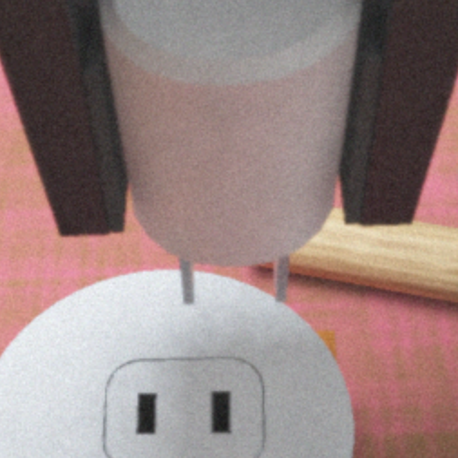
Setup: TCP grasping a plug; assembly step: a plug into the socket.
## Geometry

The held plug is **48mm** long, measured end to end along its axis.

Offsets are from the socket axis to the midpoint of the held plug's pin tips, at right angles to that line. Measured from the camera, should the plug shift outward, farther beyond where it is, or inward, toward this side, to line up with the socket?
Inward
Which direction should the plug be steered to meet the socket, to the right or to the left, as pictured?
It should be steered to the left.
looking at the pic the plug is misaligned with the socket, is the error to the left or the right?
to the right
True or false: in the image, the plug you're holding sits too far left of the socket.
False
